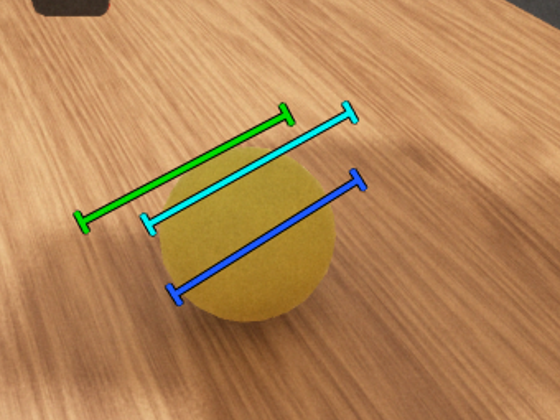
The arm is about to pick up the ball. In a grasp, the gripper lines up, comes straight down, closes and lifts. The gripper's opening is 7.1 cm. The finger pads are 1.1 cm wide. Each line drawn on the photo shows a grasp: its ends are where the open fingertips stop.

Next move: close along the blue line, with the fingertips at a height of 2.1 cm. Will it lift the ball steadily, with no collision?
Yes
